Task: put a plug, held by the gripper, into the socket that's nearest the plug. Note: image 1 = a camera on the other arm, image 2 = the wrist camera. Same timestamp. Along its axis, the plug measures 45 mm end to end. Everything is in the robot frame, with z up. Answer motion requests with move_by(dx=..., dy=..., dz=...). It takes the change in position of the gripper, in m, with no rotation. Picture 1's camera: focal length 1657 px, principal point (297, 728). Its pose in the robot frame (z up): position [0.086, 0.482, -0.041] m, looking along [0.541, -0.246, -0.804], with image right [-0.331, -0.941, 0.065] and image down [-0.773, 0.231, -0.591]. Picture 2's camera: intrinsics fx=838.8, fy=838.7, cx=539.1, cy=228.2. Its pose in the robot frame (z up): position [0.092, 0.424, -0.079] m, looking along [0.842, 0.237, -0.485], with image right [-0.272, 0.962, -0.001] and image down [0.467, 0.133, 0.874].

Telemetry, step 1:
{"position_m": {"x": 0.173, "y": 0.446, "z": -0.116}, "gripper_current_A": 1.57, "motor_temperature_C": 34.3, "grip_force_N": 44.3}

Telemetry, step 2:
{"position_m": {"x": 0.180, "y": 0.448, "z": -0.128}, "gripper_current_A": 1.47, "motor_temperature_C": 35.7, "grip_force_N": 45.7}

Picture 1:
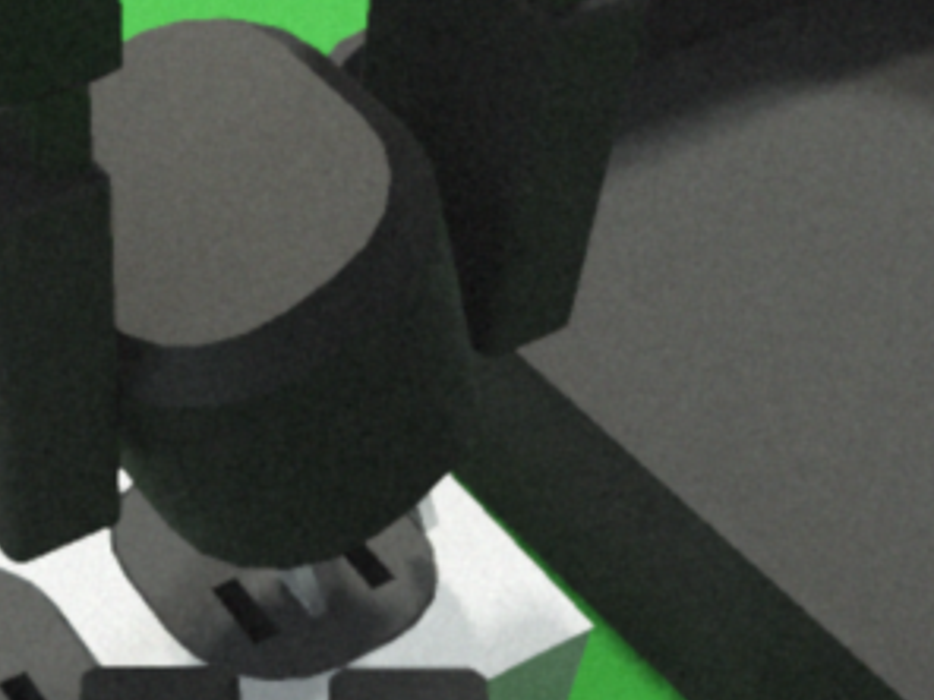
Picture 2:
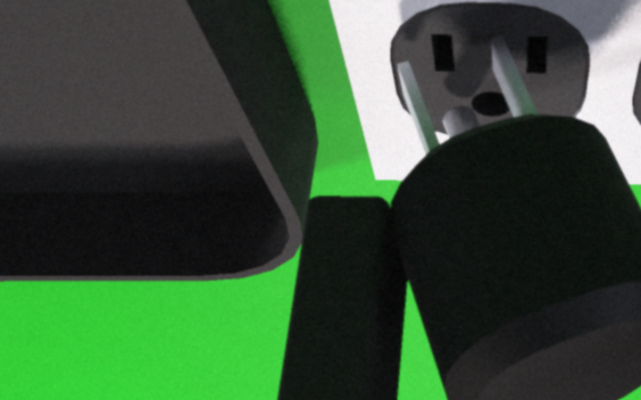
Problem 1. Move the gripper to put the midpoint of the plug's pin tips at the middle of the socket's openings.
move_by(dx=0.000, dy=0.005, dz=-0.003)
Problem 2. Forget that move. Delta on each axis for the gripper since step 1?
{"x": 0.007, "y": 0.002, "z": -0.012}
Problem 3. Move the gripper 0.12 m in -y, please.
move_by(dx=0.000, dy=-0.120, dz=0.000)
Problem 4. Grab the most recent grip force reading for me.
45.7 N
